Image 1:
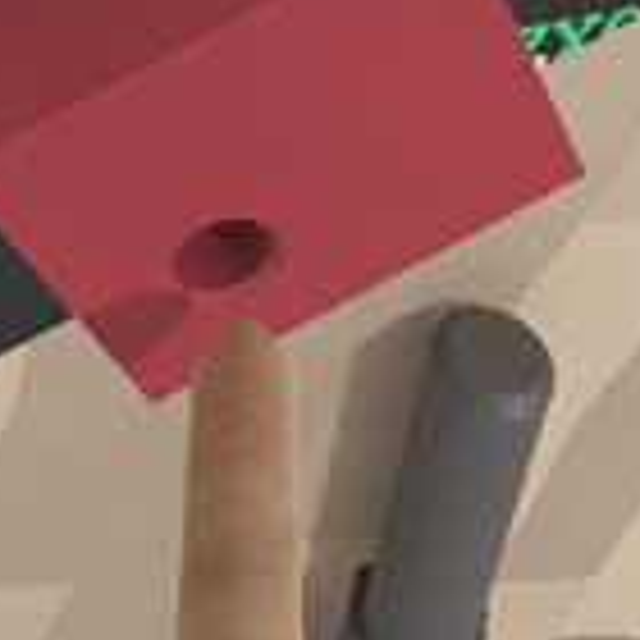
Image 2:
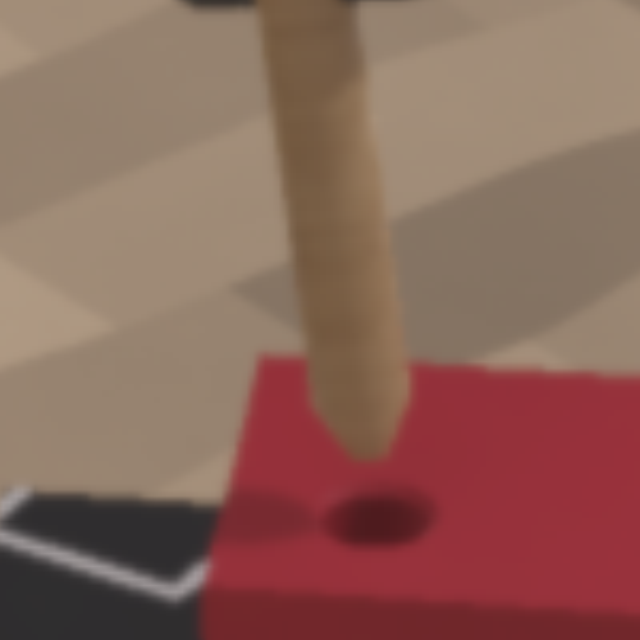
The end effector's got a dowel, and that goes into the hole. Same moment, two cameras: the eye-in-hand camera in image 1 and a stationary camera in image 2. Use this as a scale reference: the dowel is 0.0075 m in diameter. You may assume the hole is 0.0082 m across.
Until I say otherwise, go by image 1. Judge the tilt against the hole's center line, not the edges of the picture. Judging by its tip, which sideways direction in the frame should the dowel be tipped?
Left

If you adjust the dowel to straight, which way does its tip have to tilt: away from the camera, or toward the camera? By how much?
Toward the camera, 17 degrees
